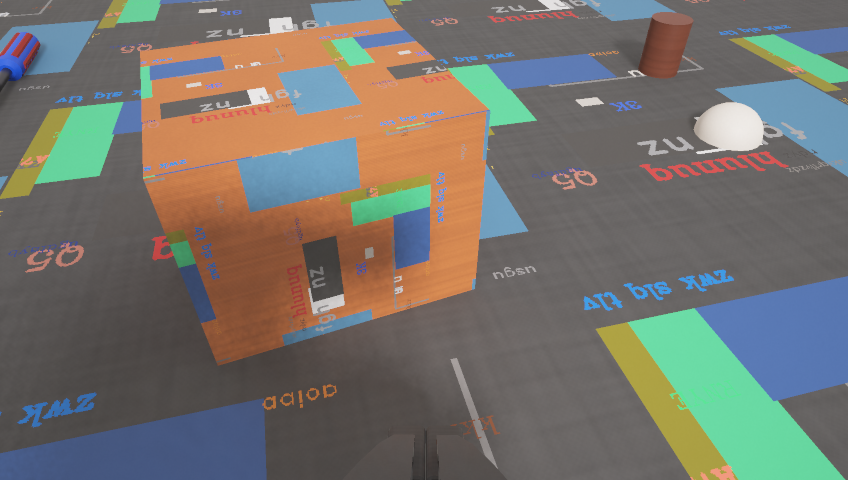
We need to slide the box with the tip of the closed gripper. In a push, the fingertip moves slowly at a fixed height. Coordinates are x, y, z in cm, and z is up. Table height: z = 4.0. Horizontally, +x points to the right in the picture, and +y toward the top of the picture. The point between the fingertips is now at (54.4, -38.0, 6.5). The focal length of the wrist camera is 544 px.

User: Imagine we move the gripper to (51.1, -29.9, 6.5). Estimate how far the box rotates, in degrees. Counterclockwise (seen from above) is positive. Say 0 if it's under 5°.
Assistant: 0

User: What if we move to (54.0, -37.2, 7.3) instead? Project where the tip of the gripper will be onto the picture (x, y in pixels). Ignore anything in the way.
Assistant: (409, 406)

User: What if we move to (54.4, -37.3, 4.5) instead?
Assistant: (425, 462)

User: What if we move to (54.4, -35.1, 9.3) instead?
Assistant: (425, 290)
